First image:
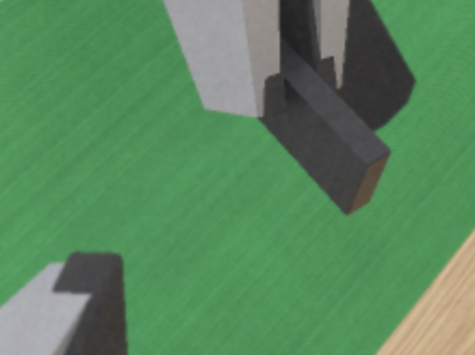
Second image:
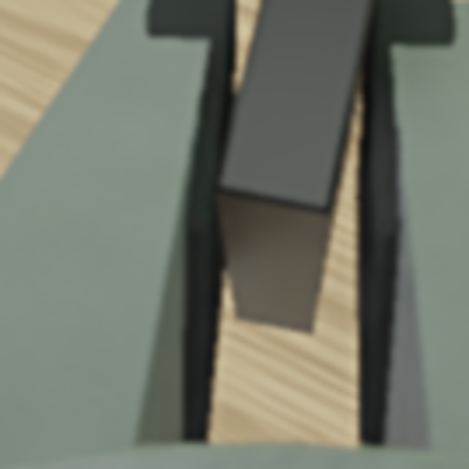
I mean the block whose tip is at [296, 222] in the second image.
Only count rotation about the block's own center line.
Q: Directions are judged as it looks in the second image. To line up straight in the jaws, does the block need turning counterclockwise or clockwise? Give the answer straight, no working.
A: Counterclockwise
